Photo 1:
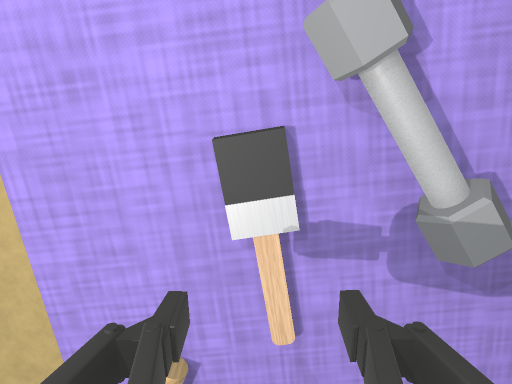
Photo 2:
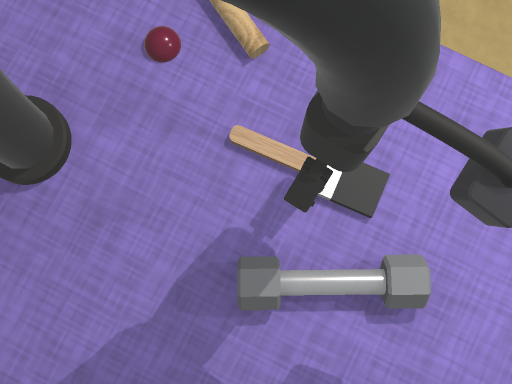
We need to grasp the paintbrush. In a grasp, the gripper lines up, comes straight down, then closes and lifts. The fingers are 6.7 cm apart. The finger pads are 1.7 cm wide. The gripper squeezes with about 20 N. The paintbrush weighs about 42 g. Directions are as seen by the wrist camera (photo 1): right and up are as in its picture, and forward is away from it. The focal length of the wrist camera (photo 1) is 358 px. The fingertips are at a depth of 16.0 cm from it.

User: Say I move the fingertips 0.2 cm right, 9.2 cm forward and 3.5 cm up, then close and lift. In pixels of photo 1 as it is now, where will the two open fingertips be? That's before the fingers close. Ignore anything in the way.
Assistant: (215, 215) and (310, 214)

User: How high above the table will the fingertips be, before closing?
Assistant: 0.5 cm

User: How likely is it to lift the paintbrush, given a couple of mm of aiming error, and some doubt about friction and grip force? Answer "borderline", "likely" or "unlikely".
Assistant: likely
